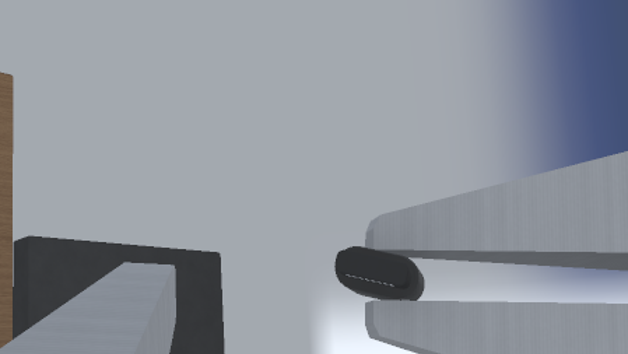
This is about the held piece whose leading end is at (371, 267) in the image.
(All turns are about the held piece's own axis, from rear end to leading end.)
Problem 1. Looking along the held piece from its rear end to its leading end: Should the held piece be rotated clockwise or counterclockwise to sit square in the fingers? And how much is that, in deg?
Clockwise, 13°
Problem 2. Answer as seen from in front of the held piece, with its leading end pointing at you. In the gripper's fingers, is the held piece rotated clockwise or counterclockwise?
Clockwise
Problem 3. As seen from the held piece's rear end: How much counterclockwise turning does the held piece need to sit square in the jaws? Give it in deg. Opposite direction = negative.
-13
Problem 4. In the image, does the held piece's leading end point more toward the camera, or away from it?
Toward
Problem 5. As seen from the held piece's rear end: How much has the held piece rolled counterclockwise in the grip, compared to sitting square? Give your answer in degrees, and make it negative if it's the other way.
13
